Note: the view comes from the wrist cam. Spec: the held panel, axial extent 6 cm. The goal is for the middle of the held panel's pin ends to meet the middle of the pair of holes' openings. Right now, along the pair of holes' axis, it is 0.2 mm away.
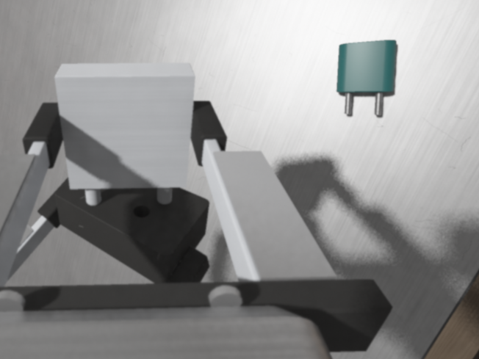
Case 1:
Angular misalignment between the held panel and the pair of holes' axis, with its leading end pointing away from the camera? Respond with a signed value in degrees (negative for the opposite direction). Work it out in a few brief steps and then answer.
Leading end at (129,200)
50 mm back along its center line: (126,95)
If it were straight, that would be at (126,95)
The difference has a component of 0.0 px away from the camera
At about 1.15 px/mm, that's 0.0 / 1.15 = 0.0 mm
Its rear end leans asin(0.0 / 50) = 0° that way
Final answer: 0

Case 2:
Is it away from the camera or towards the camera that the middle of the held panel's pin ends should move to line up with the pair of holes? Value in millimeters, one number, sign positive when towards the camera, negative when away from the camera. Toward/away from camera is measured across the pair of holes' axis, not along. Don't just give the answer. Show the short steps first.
Leading end at (129,200), pair of holes at (113,197)
Gap along the axis ≈ 0.2 mm
Pushed straight in, it lands at (129,200)
Its miss has a component of 4.7 px towards the camera
Scale that way ≈ 1.56 px/mm
Offset = 4.7 / 1.56 = 3.0 mm
Final answer: -3.0

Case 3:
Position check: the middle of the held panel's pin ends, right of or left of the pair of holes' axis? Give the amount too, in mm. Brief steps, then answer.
Leading end at (129,200), pair of holes at (113,197)
Gap along the axis ≈ 0.2 mm
Pushed straight in, it lands at (129,200)
Its miss has a component of 15.8 px right
Scale that way ≈ 2.28 px/mm
Offset = 15.8 / 2.28 = 6.9 mm
Final answer: 6.9 mm right

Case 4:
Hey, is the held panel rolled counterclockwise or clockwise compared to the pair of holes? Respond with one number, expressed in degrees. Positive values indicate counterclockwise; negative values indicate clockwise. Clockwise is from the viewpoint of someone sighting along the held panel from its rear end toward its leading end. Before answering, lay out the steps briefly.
Across its leading end, its midline runs from (86,201) to (171,199)
Matched to the pair of holes, that would run from (97,184) to (165,218)
So it's rolled about 36° counterclockwise
Final answer: 36

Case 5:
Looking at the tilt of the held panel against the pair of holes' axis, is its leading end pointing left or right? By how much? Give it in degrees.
0°

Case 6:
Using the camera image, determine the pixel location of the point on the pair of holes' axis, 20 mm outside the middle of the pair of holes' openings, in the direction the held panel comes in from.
(111,160)

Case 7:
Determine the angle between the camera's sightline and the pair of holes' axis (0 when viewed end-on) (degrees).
49

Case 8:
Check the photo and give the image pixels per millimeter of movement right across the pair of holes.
2.3
